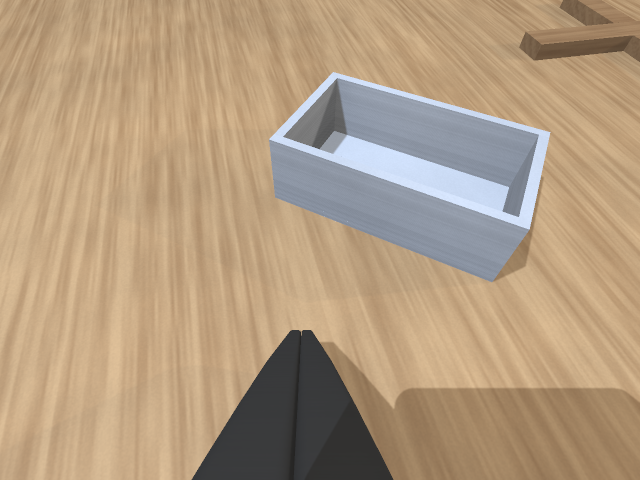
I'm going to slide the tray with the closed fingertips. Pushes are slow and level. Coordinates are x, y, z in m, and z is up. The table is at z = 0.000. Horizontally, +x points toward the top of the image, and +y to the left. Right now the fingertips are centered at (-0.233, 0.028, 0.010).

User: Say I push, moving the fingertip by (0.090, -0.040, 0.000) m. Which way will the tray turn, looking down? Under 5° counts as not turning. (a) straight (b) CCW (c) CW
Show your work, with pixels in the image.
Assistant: The push goes from (301, 349) to (393, 163).
In the image, it goes mostly up.
The center of mass is at (403, 173). Projected to the push's height, it's at (402, 177).
The push's line passes left of the center of mass.
Pushing up, left of the center of mass, turns it clockwise.
Answer: c
